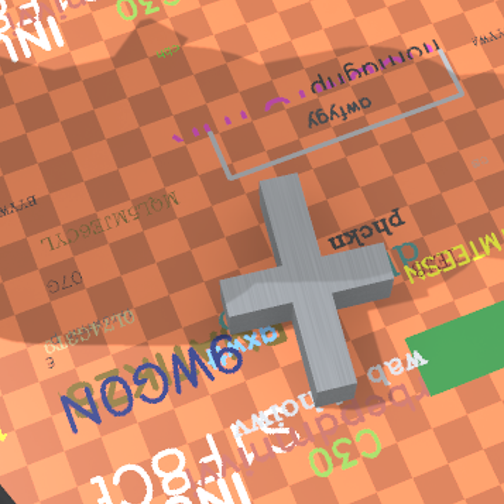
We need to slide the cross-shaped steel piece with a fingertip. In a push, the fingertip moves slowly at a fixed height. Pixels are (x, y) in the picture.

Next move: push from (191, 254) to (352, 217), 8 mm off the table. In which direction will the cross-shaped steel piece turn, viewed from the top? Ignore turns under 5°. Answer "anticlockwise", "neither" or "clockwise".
clockwise
